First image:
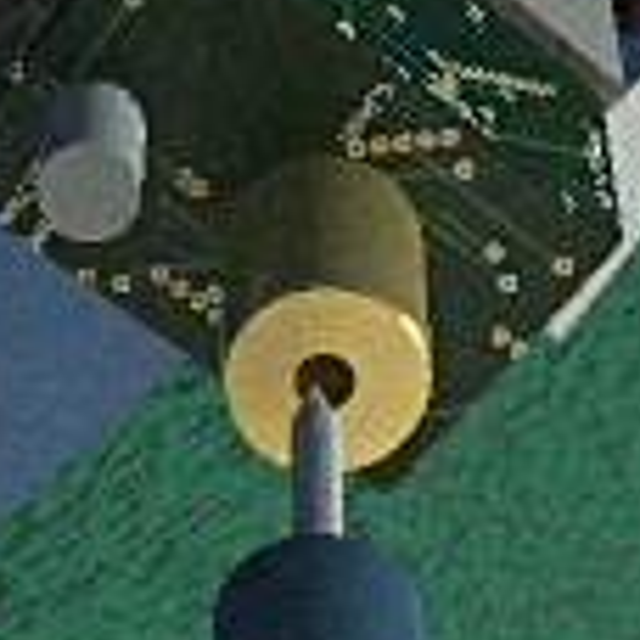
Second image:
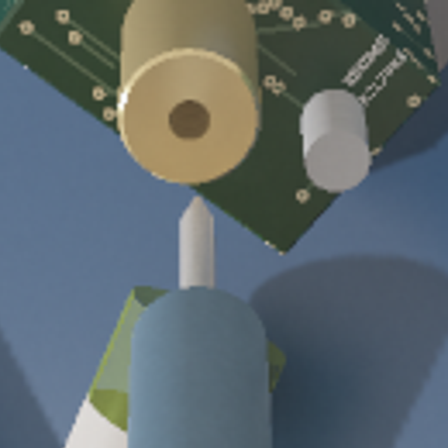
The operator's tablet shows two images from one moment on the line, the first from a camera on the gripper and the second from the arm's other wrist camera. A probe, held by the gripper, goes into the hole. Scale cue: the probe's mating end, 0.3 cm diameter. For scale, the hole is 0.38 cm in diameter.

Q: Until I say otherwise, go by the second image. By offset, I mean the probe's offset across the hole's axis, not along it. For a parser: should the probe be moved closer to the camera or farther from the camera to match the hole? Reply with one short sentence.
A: It should be moved closer to the camera.
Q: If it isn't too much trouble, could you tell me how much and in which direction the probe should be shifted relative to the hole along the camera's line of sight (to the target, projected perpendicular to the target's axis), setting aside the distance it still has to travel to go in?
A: 3.7 mm toward the camera
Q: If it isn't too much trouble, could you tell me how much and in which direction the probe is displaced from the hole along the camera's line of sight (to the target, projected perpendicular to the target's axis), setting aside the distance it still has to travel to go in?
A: 3.7 mm away from the camera
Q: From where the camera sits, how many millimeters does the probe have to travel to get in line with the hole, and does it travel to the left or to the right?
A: 0.6 mm, to the left
